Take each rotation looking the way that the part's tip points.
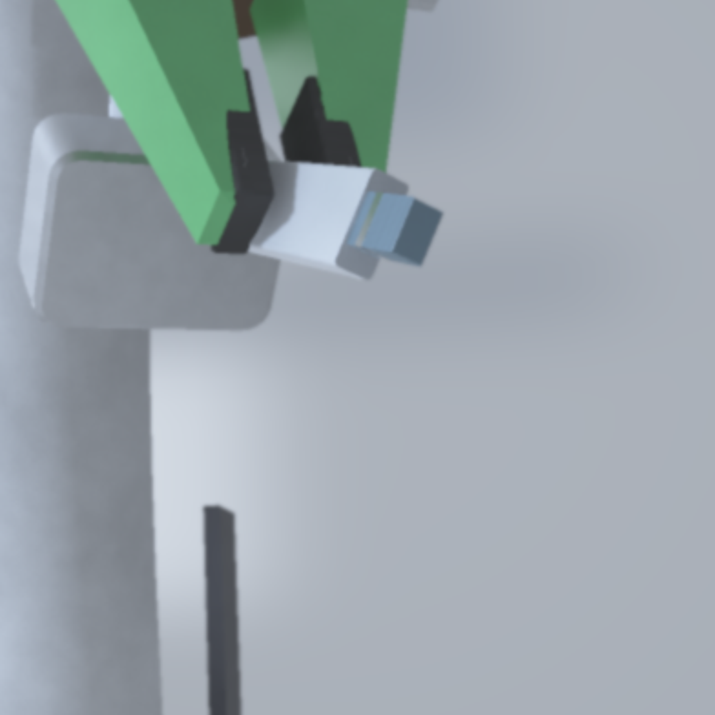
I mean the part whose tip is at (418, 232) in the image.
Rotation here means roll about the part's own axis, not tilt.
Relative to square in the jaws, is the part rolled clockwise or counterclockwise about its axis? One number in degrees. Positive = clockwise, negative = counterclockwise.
-19.9
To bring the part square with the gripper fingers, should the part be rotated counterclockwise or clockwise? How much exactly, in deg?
19.9° clockwise
